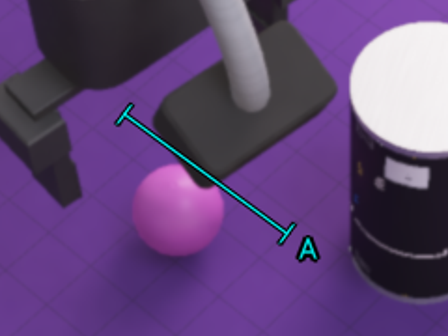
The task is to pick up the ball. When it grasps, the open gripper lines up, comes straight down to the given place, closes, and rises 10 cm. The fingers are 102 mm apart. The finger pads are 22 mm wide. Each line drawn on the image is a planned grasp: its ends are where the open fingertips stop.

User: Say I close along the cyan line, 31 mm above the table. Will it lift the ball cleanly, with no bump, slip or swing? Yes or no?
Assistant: No
